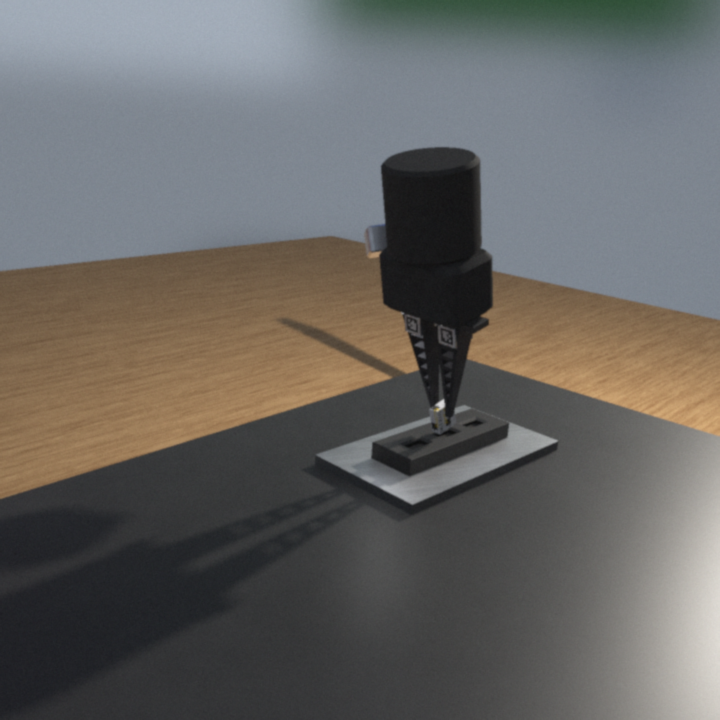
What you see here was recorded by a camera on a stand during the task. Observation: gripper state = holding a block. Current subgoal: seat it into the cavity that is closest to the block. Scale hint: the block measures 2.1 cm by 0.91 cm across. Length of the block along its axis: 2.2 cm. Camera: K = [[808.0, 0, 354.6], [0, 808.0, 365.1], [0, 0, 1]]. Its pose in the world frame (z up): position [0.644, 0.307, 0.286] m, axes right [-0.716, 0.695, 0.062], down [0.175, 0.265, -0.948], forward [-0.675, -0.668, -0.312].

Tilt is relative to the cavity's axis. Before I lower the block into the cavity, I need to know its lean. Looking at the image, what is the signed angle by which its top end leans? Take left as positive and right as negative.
12°

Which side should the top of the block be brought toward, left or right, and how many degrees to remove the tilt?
Right, 12°

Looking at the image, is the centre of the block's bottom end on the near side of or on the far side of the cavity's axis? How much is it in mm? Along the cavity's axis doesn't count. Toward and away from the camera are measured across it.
Can't tell exactly from this view: somewhere between 6.0 mm to the near side and 4.0 mm to the far side. I'd look again from closer, or from another side.

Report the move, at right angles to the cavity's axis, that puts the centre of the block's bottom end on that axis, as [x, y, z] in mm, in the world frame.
[0.3, 2.3, 0.0]

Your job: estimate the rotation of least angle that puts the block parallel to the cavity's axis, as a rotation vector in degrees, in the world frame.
[-3, -15, 0]

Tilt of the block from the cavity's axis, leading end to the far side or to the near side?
far side
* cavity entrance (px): x=445, y=432
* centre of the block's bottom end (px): x=444, y=427
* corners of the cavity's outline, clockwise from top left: x=432, y=433, x=449, y=427, x=459, y=431, x=442, y=437
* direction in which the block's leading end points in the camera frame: [0.16, 0.89, 0.43]
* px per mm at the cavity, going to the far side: 0.4
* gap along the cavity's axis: 3.4 mm
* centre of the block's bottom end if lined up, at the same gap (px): x=446, y=428
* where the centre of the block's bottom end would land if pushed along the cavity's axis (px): x=443, y=431
